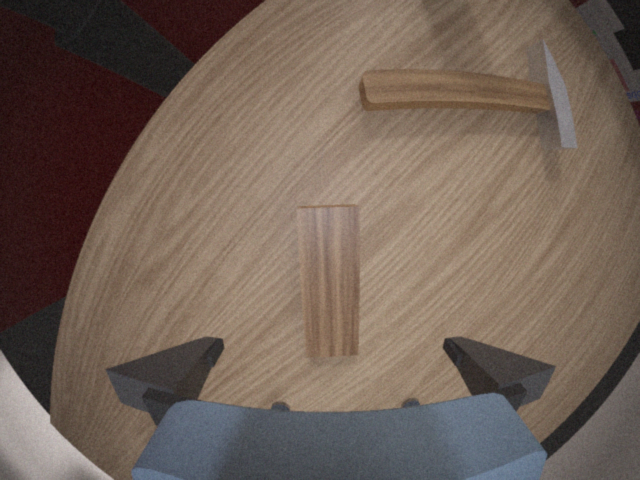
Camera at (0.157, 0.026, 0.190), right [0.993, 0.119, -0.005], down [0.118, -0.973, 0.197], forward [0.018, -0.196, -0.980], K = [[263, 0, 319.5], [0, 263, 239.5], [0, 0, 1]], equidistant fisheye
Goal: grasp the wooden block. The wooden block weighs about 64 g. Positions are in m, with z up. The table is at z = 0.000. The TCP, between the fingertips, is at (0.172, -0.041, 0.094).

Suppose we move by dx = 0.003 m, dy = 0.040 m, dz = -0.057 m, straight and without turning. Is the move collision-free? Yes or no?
Yes

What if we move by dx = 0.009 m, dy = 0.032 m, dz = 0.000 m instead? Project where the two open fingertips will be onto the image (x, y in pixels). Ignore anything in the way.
(244, 282) and (478, 281)
